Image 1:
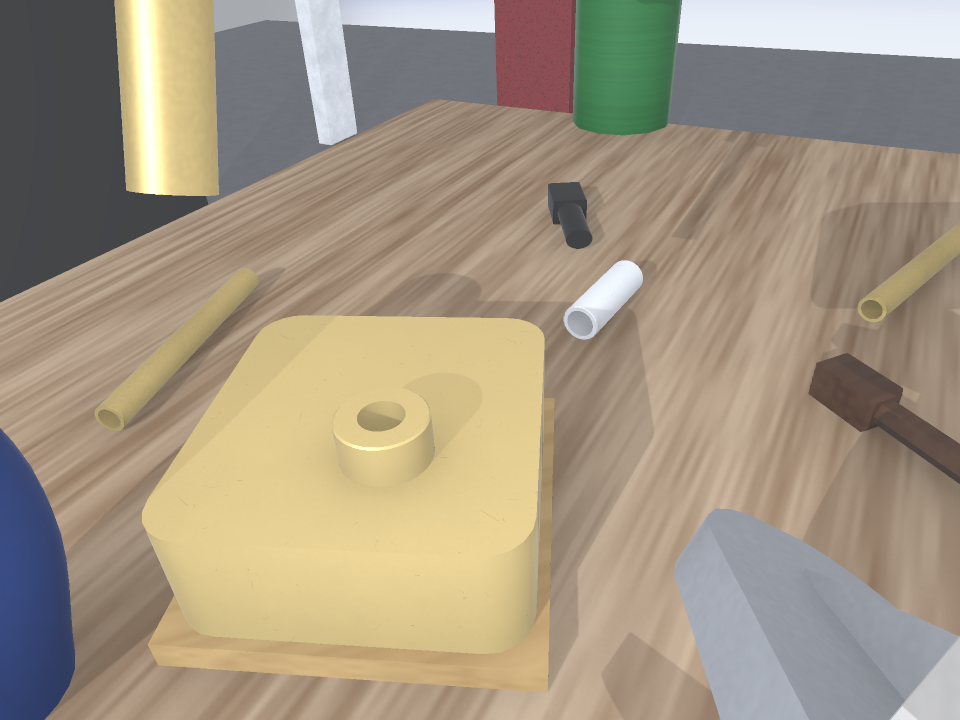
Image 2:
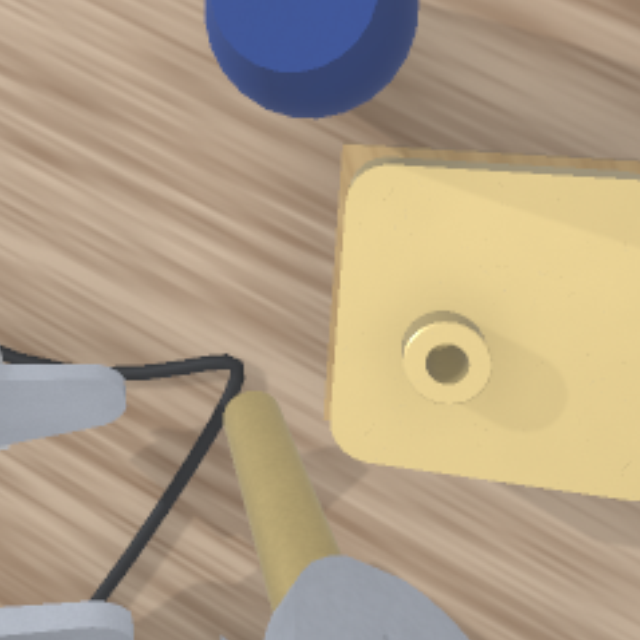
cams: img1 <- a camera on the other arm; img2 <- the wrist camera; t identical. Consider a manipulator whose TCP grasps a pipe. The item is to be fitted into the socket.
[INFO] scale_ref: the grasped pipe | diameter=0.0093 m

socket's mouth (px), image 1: (381,415)
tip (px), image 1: (173,192)
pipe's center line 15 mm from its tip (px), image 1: (167,44)
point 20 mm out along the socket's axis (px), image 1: (367,330)
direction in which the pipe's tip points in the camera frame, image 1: [-0.07, 0.96, 0.27]
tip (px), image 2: (252,417)
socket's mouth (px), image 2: (447,364)
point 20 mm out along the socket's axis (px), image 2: (456,397)
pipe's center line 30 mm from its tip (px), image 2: (295,544)
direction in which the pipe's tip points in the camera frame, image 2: [-0.12, -0.21, 0.97]
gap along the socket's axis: 60.3 mm
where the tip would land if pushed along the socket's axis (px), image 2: (292,314)
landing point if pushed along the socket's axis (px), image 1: (283,558)

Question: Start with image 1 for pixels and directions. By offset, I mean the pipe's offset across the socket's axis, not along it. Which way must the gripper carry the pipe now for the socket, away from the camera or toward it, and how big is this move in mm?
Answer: Away from the camera, 30.0 mm.

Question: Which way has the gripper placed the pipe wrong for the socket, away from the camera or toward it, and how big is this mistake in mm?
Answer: Toward the camera, 30.0 mm.

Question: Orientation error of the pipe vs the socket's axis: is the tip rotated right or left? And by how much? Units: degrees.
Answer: left, 12°

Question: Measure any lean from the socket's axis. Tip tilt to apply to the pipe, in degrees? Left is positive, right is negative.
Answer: -12°

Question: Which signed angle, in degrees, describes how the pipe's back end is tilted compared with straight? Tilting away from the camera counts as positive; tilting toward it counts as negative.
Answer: +16°

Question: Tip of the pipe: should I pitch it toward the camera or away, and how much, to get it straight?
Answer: Away, 16°
